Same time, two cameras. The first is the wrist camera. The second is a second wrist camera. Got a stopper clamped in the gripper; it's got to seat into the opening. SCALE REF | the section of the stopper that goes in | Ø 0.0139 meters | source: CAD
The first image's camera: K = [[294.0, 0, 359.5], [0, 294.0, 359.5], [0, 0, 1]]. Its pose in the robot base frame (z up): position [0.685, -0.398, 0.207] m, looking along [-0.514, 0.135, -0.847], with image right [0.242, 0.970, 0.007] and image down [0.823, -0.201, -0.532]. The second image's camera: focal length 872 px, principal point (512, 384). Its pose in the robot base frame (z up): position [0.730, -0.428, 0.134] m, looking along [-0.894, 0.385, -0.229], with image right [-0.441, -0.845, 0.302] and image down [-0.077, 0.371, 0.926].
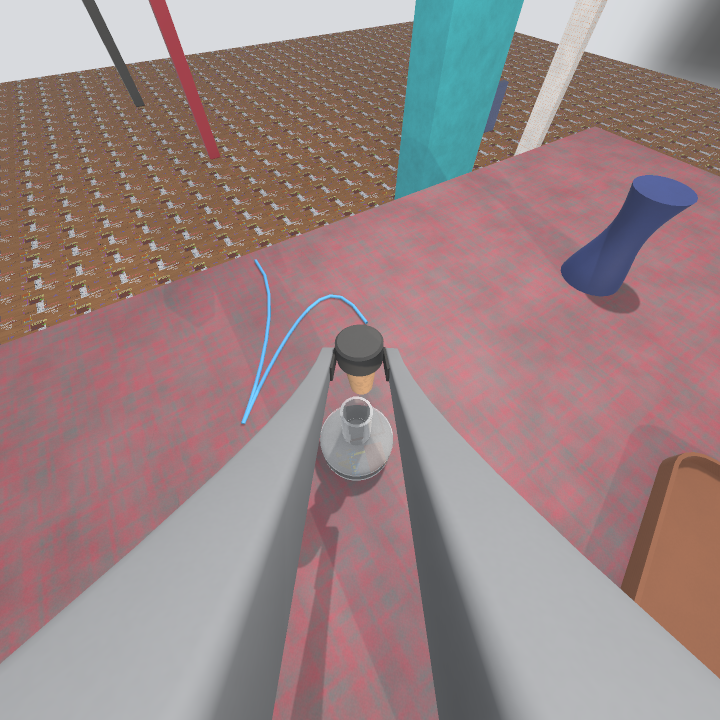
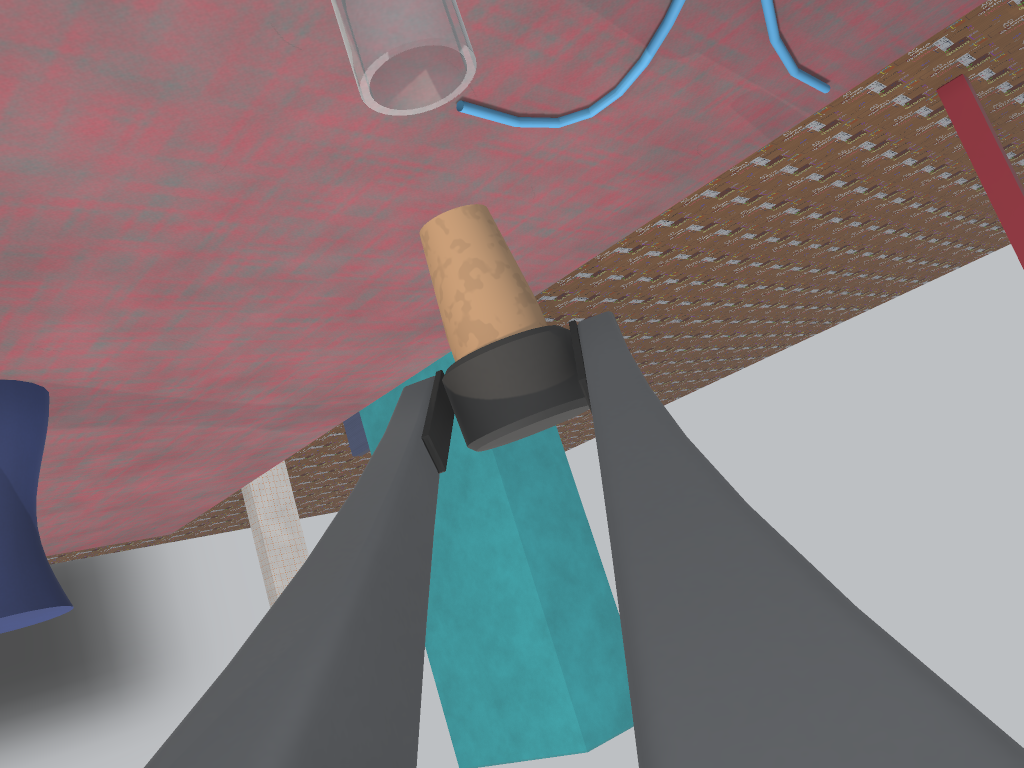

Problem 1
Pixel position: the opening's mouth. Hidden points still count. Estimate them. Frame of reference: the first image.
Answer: (356, 411)
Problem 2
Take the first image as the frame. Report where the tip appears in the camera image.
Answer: (361, 385)
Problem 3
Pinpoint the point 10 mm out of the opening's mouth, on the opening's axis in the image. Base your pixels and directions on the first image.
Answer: (356, 403)
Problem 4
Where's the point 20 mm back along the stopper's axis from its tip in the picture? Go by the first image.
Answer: (360, 359)
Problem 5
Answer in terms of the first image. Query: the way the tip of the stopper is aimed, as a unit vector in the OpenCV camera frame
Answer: [0.03, 0.61, 0.79]
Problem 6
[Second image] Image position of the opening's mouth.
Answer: (418, 79)
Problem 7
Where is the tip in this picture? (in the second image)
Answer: (453, 222)
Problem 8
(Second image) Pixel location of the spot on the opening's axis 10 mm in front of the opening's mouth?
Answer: (438, 138)
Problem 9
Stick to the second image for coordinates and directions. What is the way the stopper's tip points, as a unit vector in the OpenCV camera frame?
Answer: [-0.36, -0.92, 0.14]
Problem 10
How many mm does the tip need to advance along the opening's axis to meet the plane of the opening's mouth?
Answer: 20 mm
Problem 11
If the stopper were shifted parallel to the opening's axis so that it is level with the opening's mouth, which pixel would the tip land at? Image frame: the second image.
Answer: (415, 103)
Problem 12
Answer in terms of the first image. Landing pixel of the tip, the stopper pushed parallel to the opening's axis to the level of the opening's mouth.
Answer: (361, 402)
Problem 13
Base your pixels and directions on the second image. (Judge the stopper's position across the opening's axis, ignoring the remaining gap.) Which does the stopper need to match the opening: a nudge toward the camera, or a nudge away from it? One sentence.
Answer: It needs a nudge toward the camera.
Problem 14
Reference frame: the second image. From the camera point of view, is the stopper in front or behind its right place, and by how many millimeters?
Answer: Behind, 6 mm
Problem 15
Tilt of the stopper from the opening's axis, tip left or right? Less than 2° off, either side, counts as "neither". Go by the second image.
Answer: left
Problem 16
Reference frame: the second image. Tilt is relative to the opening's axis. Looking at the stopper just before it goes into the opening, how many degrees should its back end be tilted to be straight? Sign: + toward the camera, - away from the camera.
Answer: +5°
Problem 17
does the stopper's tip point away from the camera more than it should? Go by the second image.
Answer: no
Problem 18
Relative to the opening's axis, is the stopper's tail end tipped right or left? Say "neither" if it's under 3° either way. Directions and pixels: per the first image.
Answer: neither
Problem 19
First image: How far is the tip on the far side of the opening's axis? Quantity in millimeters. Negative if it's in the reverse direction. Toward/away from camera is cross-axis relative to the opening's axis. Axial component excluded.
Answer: 5
